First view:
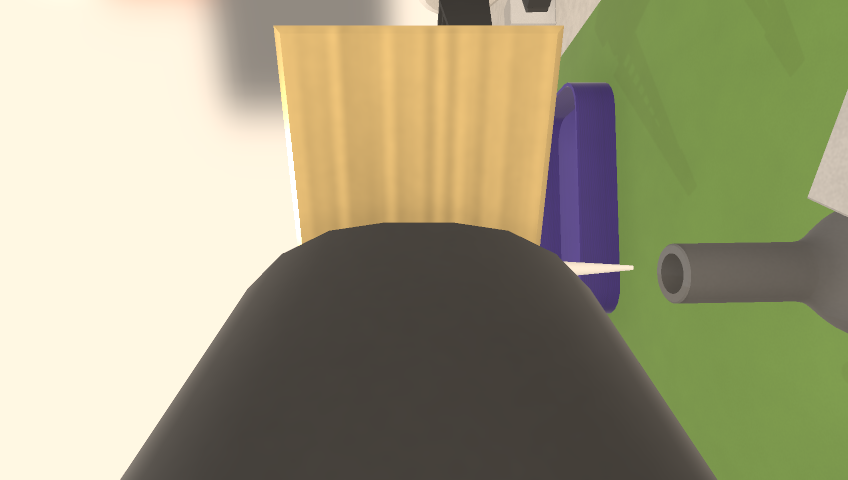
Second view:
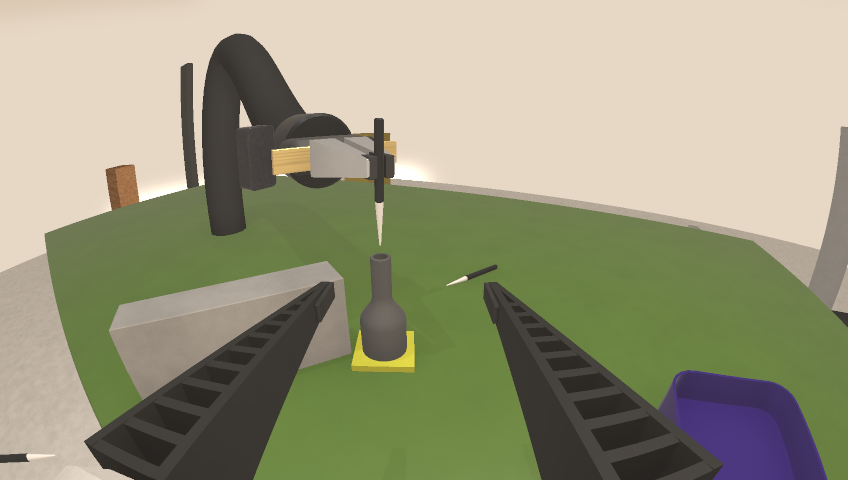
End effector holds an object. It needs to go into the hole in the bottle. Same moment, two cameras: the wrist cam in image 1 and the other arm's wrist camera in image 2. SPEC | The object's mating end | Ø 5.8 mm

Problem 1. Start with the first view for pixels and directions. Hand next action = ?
Shift the object 1.6 mm toward the bottom of the picture. Then slide it straight in.
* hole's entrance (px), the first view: (671, 273)
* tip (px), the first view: (632, 267)
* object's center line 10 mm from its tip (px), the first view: (593, 268)
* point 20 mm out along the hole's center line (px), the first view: (594, 274)
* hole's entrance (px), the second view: (380, 256)
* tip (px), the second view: (380, 245)
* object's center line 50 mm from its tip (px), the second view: (378, 173)
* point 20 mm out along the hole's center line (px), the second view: (379, 229)
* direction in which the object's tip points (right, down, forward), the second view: [-0.02, 0.94, 0.33]
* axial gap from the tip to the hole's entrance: 9.5 mm
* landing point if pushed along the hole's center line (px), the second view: (380, 257)
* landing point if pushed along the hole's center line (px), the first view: (668, 267)

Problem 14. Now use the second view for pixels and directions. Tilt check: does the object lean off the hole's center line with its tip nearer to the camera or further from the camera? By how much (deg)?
nearer, 0.1°
